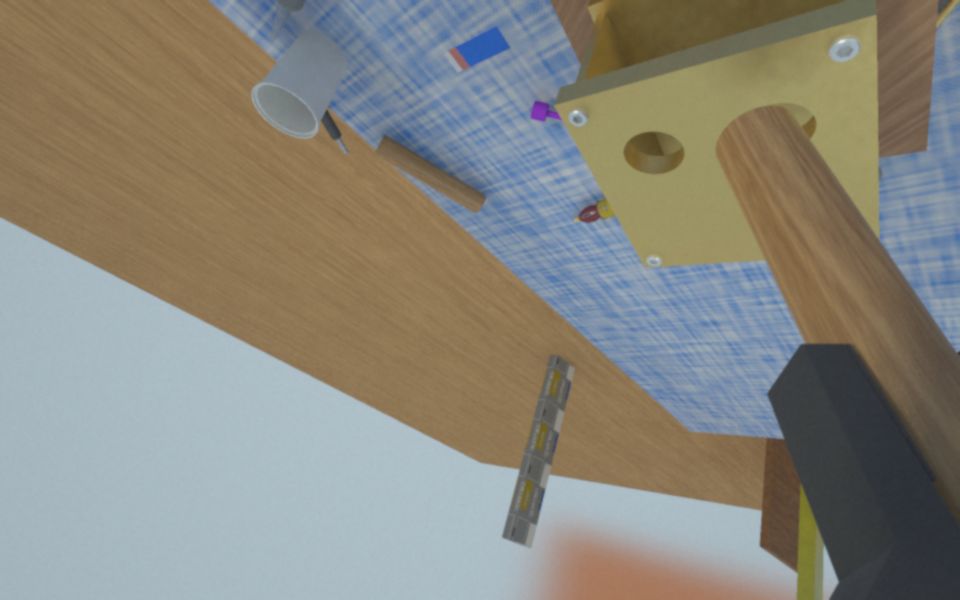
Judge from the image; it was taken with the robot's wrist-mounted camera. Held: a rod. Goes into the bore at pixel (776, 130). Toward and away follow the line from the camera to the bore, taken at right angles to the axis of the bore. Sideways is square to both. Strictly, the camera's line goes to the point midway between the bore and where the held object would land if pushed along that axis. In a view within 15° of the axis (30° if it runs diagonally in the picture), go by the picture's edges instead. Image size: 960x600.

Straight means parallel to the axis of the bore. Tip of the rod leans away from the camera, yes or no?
Yes
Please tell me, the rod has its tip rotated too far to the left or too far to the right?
Too far to the left.
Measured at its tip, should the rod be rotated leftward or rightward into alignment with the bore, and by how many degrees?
Rightward, 21°
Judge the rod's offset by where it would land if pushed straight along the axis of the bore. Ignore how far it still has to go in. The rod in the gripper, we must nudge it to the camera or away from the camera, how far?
Away from the camera, 13.8 mm.
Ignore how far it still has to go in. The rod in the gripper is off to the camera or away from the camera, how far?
To the camera, 13.8 mm.
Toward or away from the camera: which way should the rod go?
Away from the camera
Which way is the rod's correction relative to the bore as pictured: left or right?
Right
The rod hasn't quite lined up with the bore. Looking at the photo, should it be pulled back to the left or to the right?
It should be pulled back to the right.
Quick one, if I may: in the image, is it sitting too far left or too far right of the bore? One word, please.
left
